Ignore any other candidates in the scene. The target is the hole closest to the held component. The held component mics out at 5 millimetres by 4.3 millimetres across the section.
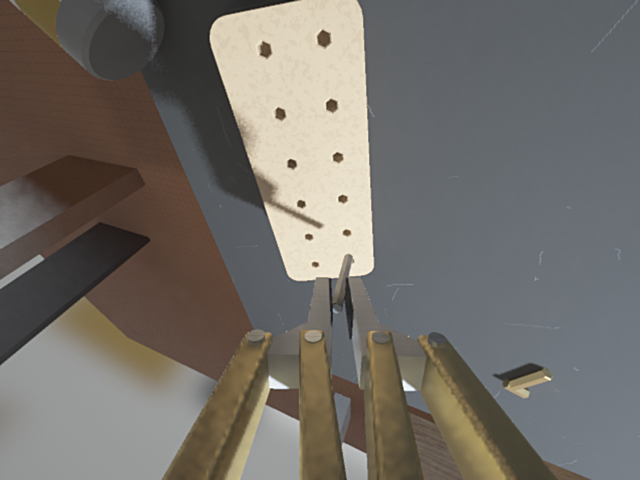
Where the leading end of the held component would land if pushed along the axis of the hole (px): (346, 233)
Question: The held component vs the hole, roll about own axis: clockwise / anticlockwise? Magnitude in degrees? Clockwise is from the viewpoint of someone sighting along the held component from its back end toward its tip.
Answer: Unclear from this view: somewhere between 35° clockwise and 1° clockwise. I'd look again from closer, or from another side.
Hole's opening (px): (346, 233)
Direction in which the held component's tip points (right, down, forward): [0.20, -0.38, 0.90]
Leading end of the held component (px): (348, 257)
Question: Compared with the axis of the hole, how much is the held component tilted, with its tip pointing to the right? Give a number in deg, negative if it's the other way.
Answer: 8
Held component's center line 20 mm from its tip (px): (343, 276)
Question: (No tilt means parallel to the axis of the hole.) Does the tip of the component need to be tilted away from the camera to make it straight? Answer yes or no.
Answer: no
